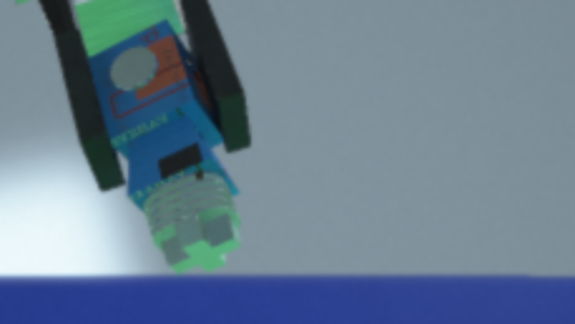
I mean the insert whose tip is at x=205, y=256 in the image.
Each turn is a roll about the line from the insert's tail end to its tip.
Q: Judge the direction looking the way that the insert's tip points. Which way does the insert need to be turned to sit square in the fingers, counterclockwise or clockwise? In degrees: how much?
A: counterclockwise, 14°
